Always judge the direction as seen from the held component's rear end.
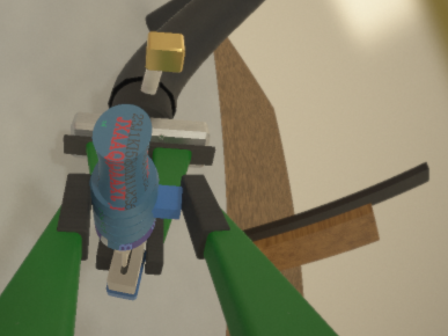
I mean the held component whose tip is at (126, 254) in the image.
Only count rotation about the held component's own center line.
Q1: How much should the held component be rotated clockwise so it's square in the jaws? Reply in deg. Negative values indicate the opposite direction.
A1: -10
